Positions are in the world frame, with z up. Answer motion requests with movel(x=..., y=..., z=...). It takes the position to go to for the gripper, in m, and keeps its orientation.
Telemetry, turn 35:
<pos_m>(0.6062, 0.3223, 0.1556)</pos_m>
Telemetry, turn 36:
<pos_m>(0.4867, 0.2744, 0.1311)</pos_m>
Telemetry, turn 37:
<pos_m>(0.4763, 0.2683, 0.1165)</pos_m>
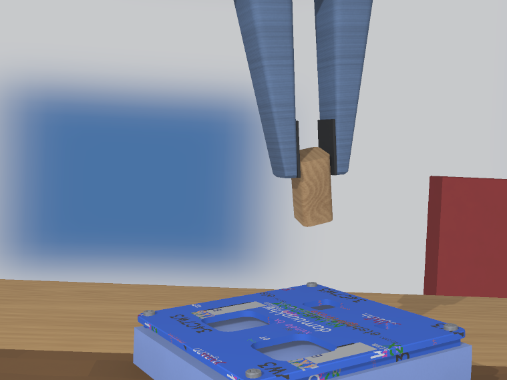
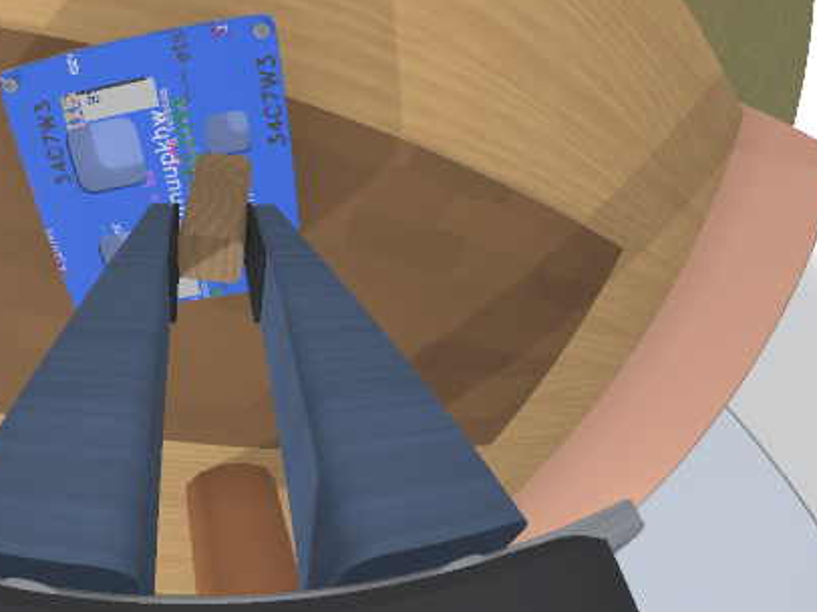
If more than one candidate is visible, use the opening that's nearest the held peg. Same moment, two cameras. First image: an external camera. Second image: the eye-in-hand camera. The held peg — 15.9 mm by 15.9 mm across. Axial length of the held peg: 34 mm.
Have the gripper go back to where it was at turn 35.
movel(x=0.6062, y=0.3223, z=0.1556)
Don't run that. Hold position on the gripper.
movel(x=0.4763, y=0.2683, z=0.1165)
